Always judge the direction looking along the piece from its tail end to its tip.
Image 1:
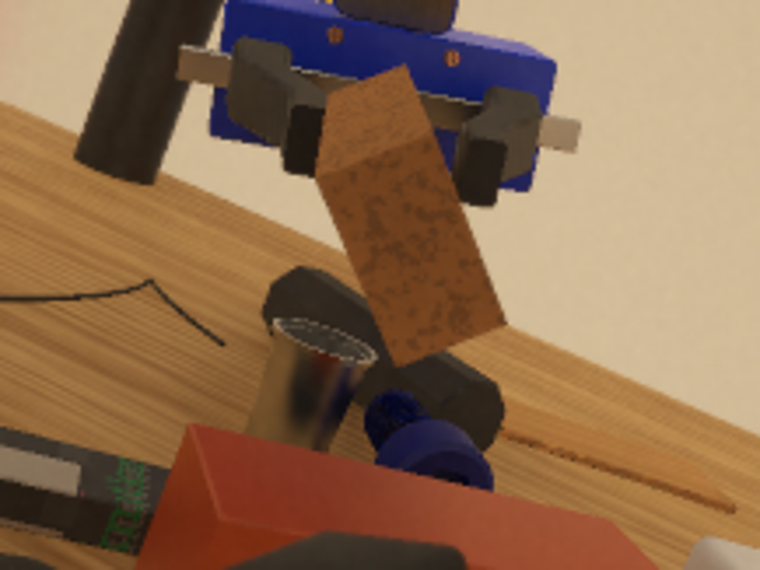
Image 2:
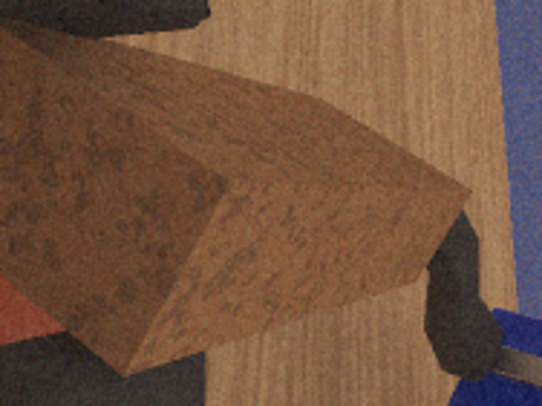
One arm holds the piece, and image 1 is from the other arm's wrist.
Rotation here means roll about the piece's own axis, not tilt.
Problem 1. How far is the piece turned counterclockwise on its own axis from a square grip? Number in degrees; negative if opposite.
-32

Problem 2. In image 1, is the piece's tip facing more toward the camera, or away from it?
toward
